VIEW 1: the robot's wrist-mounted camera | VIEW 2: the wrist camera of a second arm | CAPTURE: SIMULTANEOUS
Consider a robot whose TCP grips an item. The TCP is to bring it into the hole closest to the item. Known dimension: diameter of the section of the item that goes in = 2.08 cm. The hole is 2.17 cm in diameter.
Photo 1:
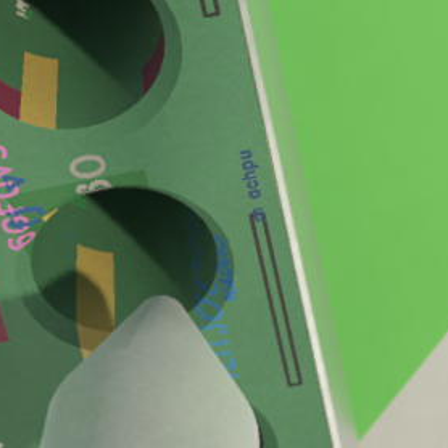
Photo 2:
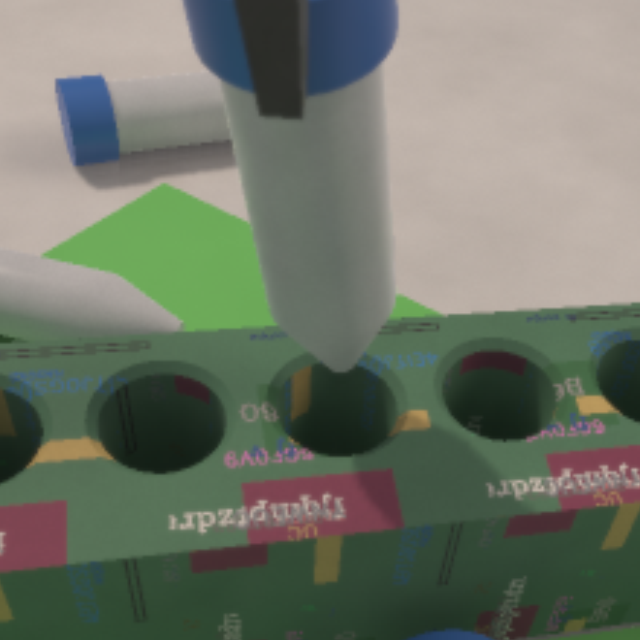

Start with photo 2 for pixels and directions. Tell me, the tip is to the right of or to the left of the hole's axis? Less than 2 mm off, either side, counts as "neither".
neither

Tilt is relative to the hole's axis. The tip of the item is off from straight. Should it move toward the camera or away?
toward
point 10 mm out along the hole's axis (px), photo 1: [127, 337]
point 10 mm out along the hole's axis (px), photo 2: [340, 365]
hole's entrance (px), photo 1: [124, 272]

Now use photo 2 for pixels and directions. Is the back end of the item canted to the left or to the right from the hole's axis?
left

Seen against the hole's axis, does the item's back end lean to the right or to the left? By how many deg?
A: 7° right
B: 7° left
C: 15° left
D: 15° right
B
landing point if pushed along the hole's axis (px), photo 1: [159, 272]
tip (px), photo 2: [341, 360]
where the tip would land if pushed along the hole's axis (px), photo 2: [339, 384]
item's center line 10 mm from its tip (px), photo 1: [156, 376]
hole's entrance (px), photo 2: [337, 401]
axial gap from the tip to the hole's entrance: 6.8 mm
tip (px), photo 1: [162, 315]

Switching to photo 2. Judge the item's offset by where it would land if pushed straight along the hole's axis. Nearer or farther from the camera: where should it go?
nearer

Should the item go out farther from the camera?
No

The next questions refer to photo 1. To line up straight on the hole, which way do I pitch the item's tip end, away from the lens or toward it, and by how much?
Toward the lens, 7°

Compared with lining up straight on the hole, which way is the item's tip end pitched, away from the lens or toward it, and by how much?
Away from the lens, 7°
